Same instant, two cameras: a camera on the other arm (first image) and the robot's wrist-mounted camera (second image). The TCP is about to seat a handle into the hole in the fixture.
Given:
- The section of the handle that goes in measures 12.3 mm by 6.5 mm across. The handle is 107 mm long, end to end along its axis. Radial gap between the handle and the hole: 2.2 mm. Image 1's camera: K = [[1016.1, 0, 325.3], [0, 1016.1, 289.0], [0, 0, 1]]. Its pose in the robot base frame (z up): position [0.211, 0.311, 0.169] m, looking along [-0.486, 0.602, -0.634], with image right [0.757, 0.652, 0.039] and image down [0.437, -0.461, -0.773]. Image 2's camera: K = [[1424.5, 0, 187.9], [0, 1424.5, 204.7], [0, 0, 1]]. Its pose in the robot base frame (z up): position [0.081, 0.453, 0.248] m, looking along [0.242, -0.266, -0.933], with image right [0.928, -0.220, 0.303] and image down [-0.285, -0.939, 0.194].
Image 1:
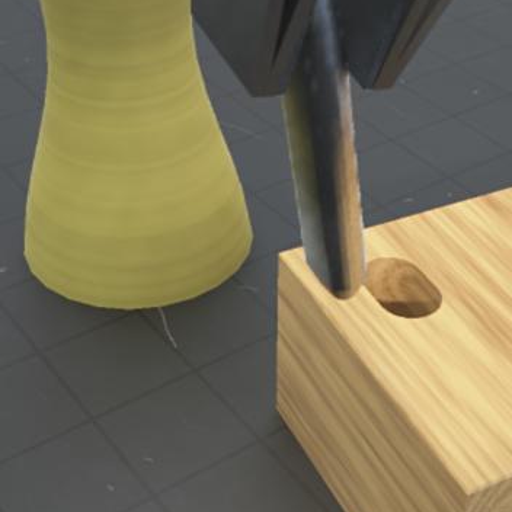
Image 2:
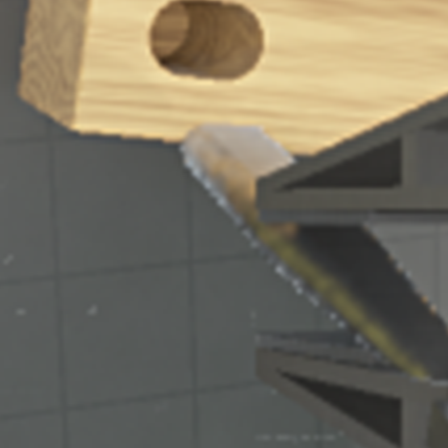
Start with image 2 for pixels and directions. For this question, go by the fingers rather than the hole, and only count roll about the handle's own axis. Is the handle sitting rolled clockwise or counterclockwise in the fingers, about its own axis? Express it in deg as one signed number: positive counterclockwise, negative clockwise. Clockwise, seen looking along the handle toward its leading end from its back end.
0
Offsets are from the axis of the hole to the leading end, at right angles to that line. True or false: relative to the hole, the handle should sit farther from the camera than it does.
False
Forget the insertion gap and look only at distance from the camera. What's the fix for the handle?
Move it toward the camera.
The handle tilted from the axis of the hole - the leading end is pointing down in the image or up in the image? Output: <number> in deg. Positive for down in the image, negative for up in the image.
-8
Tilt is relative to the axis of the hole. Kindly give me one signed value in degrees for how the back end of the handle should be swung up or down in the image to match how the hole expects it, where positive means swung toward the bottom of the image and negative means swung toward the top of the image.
-8°
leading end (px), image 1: [338, 286]
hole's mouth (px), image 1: [400, 286]
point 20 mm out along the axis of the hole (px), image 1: [411, 186]
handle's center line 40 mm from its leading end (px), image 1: [311, 60]
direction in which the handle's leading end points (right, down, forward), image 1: [0.10, 0.74, 0.67]
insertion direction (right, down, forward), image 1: [-0.04, 0.77, 0.63]
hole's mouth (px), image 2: [207, 39]
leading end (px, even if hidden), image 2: [217, 139]
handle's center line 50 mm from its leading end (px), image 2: [351, 277]
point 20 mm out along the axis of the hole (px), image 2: [258, 53]
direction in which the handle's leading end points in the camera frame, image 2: [-0.26, -0.33, 0.91]
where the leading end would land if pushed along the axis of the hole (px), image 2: [204, 133]
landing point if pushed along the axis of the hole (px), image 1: [336, 313]
